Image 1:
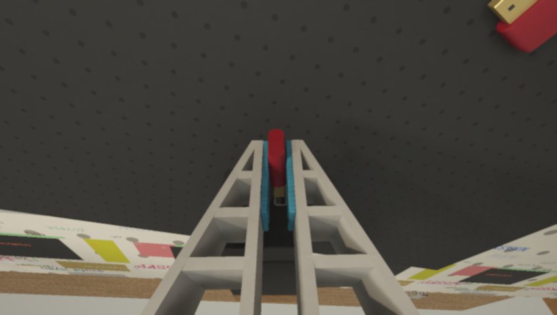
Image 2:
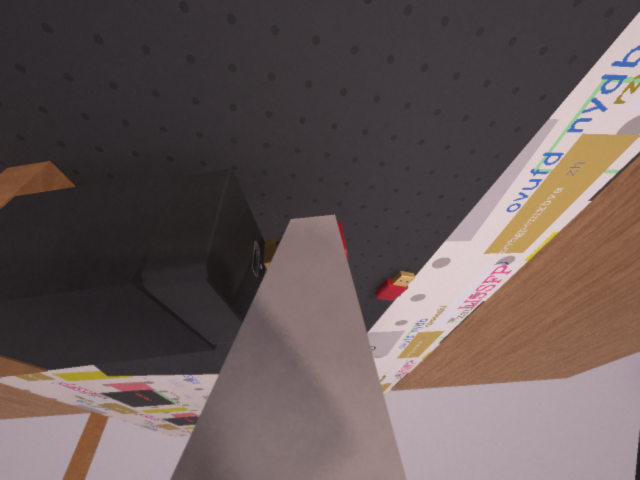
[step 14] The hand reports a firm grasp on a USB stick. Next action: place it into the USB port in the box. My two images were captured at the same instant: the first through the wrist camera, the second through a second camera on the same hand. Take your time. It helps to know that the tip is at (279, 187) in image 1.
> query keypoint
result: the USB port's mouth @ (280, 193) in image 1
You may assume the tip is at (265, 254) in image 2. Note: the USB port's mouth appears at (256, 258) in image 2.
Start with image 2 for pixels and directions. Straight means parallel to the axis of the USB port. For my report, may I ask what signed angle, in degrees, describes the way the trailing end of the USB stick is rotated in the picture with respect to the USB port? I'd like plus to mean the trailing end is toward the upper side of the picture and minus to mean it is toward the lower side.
+2°
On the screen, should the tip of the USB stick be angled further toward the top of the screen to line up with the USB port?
Yes
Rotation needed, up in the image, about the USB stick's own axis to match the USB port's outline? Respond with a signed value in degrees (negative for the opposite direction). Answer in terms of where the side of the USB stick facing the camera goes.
1
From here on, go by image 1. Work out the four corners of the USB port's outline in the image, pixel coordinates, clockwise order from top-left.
(276, 183), (285, 183), (286, 204), (275, 204)
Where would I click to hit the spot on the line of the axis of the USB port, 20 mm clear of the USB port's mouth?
(281, 168)
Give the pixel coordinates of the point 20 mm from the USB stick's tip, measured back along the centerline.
(277, 160)
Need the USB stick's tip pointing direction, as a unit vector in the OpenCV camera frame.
[0.04, 0.70, 0.71]
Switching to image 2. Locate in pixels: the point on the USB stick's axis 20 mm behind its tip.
(315, 245)
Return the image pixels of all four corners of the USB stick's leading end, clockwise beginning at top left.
(264, 239), (268, 246), (267, 270), (263, 263)
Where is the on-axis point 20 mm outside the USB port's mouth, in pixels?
(306, 251)
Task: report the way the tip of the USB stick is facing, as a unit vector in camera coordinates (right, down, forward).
[-0.98, 0.18, 0.07]
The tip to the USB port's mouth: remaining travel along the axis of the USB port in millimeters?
4.1 mm
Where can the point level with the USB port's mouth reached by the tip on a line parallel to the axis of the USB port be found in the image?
(255, 255)
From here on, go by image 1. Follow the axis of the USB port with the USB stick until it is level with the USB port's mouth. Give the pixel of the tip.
(279, 192)
